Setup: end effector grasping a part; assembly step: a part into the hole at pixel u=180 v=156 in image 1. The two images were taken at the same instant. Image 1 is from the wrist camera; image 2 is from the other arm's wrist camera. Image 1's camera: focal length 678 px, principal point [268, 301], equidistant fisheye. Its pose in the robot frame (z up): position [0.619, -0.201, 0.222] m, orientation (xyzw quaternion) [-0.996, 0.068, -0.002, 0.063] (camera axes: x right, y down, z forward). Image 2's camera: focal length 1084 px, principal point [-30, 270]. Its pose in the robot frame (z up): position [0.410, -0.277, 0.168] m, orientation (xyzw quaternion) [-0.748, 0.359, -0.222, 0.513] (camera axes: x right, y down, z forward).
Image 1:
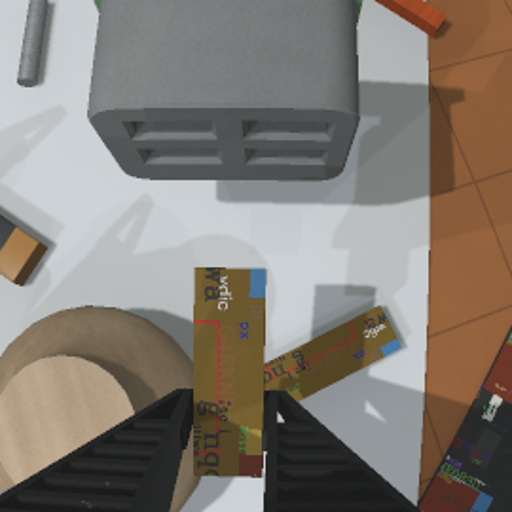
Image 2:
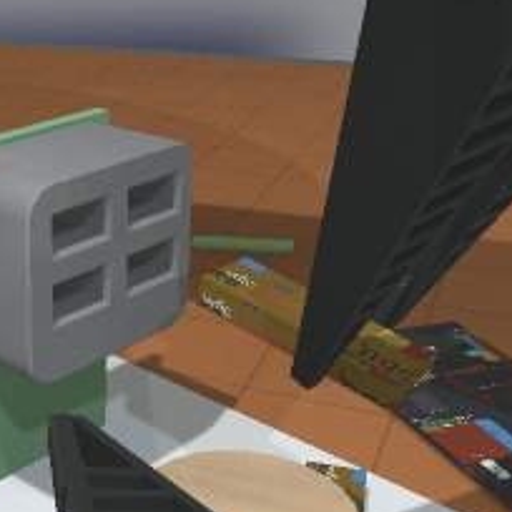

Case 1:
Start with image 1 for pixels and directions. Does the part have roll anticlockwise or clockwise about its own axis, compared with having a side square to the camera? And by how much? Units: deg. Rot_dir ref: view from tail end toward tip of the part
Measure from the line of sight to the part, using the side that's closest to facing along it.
Anticlockwise, 4°
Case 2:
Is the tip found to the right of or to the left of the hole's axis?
Right
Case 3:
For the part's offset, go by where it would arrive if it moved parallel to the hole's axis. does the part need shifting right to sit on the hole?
no
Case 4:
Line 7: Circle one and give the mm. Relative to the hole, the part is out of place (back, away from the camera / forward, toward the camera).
Forward, toward the camera, 10 mm
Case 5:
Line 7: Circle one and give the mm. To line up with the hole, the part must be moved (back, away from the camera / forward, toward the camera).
Back, away from the camera, 10 mm
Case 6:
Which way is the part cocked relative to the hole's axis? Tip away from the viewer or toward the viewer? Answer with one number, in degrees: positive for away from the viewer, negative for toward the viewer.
-10
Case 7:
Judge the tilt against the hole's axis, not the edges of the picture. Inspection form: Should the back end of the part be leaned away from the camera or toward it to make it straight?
The back end should be leaned 10° toward the camera.
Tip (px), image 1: [230, 267]
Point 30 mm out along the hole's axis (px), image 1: [175, 276]
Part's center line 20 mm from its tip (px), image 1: [229, 357]
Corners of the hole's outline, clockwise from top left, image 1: [142, 150], [214, 150], [217, 162], [148, 162]
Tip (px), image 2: [220, 279]
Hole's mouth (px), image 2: [82, 295]
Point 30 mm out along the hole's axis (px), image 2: [183, 333]
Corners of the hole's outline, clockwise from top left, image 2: [56, 288], [107, 267], [107, 301], [56, 323]
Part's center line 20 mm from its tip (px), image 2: [296, 320]
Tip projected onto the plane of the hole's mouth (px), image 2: [121, 247]
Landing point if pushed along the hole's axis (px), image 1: [234, 144]
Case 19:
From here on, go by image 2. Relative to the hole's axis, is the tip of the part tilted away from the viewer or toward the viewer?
Toward
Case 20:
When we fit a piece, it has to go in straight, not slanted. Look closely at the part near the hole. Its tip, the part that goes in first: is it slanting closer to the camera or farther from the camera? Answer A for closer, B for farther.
A
